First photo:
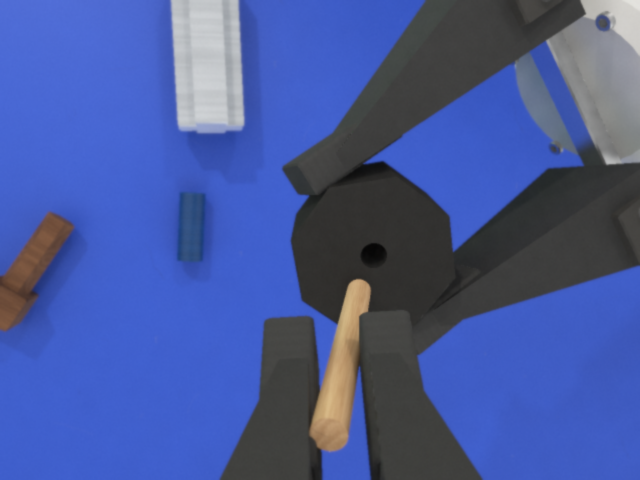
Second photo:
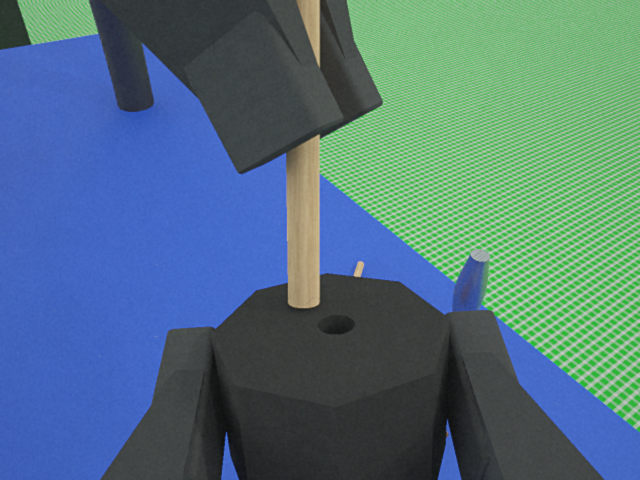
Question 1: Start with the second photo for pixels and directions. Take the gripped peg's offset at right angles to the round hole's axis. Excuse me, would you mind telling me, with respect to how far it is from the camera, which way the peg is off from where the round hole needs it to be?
Too far from the camera

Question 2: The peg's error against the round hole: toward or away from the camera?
Away

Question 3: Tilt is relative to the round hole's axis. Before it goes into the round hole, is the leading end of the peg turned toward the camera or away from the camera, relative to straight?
toward

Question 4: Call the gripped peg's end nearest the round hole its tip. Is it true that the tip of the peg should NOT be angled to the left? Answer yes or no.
yes

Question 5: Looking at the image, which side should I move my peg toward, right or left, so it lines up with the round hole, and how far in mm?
Right, 5.6 mm

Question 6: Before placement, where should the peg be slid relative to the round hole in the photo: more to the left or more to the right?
It should be slid more to the right.
